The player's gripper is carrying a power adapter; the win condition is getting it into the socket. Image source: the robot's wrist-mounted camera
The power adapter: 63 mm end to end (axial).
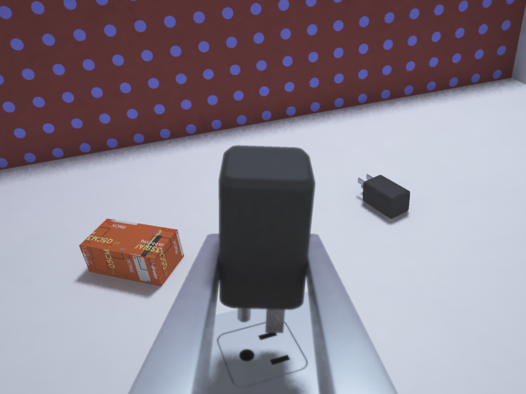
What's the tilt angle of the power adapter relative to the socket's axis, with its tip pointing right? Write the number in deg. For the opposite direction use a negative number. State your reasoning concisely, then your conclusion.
Tip at (259, 319)
50 mm back along its center line: (265, 199)
If it were straight, that would be at (261, 203)
The difference has a component of 3.4 px right
At about 3.17 px/mm, that's 3.4 / 3.17 = 1.1 mm
Its tail end leans asin(1.1 / 50) = 1° that way, so its tip points left
Final answer: -1

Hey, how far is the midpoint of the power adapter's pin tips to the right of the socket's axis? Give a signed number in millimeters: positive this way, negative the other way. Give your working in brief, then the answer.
Tip at (259, 319), socket at (261, 350)
Gap along the axis ≈ 15.6 mm
Pushed straight in, it lands at (259, 348)
Its miss has a component of 2.0 px left
Scale that way ≈ 2.61 px/mm
Offset = 2.0 / 2.61 = 0.8 mm
Final answer: -0.8

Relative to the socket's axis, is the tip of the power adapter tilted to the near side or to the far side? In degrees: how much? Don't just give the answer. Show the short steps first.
Tip at (259, 319)
50 mm back along its center line: (265, 199)
If it were straight, that would be at (261, 203)
The difference has a component of 3.8 px to the far side
At about 1.64 px/mm, that's 3.8 / 1.64 = 2.3 mm
Its tail end leans asin(2.3 / 50) = 3° that way, so its tip points to the near side
Final answer: 3° to the near side

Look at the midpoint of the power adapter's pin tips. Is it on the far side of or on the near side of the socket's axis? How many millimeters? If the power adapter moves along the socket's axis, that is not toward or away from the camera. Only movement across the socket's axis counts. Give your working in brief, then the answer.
Tip at (259, 319), socket at (261, 350)
Gap along the axis ≈ 15.6 mm
Pushed straight in, it lands at (259, 348)
Its miss has a component of 2.2 px to the far side
Scale that way ≈ 2.05 px/mm
Offset = 2.2 / 2.05 = 1.1 mm
Final answer: 1.1 mm to the far side

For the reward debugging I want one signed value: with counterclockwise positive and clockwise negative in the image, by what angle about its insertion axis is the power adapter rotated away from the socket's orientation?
-21°

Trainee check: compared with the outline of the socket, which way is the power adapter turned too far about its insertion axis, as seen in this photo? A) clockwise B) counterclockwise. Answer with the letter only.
A

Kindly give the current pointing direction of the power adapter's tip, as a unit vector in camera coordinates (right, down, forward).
[-0.04, 0.88, 0.47]
